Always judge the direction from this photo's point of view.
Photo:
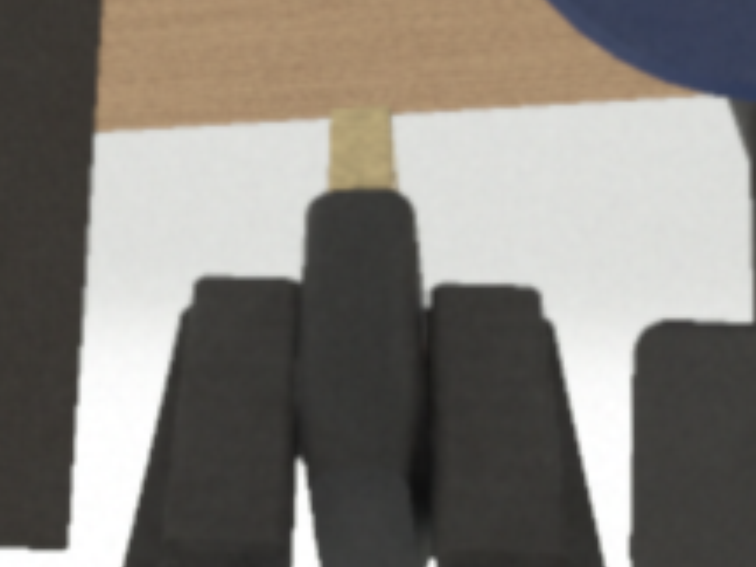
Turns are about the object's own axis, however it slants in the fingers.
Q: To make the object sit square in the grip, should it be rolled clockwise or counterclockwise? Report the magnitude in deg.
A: clockwise, 6°
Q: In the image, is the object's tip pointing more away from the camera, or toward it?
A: away
